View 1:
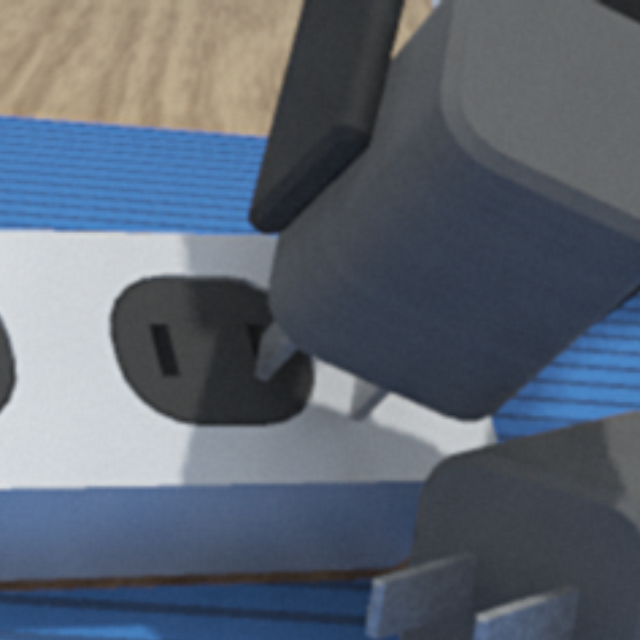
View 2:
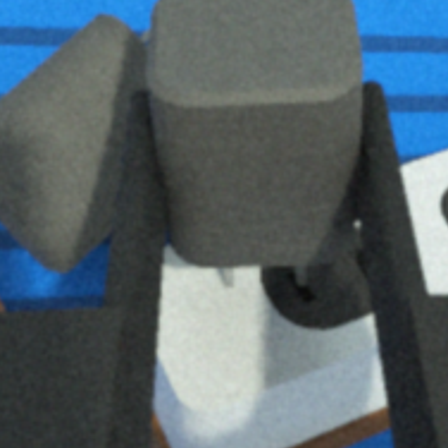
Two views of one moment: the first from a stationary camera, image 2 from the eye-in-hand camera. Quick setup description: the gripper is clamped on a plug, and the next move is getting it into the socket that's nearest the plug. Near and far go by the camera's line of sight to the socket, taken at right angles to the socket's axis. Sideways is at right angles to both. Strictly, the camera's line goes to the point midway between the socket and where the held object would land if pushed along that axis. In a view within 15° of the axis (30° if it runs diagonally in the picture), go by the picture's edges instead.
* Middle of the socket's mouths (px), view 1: [213, 349]
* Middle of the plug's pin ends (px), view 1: [309, 380]
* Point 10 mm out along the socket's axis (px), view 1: [248, 301]
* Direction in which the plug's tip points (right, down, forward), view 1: [-0.36, 0.37, 0.86]
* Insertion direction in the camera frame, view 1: [-0.29, 0.40, 0.87]
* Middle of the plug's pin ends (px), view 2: [265, 273]
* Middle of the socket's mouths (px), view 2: [332, 274]
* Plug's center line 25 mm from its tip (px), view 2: [260, 177]
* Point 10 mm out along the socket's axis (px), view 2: [337, 238]
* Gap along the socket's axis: 1 mm
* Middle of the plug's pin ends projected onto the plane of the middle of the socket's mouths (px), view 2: [265, 275]
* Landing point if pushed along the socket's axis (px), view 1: [307, 383]
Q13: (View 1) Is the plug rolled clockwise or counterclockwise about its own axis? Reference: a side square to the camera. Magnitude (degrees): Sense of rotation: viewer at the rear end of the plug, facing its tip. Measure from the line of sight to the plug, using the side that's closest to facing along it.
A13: 26° counterclockwise
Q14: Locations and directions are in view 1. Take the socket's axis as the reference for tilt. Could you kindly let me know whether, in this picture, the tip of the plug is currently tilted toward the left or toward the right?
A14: The tip is tilted toward the left.
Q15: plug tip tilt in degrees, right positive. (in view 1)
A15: -4
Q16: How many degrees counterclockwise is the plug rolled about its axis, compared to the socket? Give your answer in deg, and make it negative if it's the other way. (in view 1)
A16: -24
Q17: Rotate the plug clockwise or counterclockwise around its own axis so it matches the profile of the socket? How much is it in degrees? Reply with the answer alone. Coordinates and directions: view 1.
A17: 24° counterclockwise
